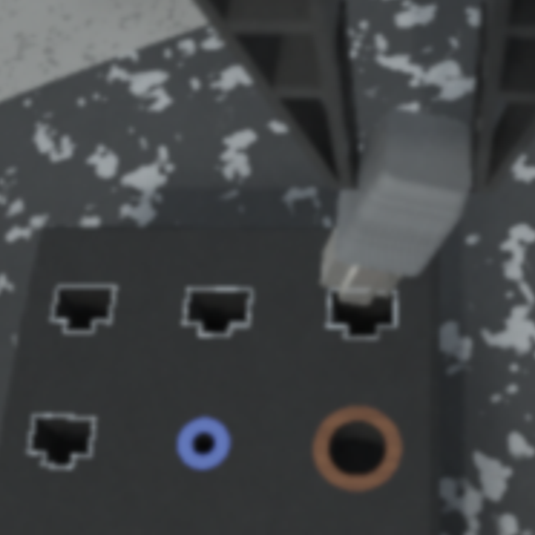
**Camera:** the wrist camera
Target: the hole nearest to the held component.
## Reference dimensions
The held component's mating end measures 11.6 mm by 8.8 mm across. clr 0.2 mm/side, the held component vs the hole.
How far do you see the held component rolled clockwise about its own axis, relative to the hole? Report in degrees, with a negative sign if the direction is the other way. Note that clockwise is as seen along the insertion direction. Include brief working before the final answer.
Across its tip, its midline runs from [322, 268] to [387, 280]
Matched to the hole, that would run from [322, 269] to [387, 280]
So it's rolled about 1° clockwise
Answer: 1
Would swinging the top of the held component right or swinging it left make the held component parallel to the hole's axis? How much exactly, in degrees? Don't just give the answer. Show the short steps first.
Tip at [355, 274]
30 mm back along its center line: [409, 182]
If it were straight, that would be at [341, 178]
The difference has a component of 66.7 px right
At about 7.03 px/mm, that's 66.7 / 7.03 = 9.5 mm
Its top leans asin(9.5 / 30) = 18° that way, so its tip points left
Answer: 18° left
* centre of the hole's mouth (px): [362, 308]
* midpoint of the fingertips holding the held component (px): [413, 172]
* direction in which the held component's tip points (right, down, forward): [-0.32, 0.46, 0.83]
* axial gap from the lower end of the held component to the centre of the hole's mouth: 15.5 mm
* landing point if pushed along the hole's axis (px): [360, 312]
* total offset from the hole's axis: 0.9 mm
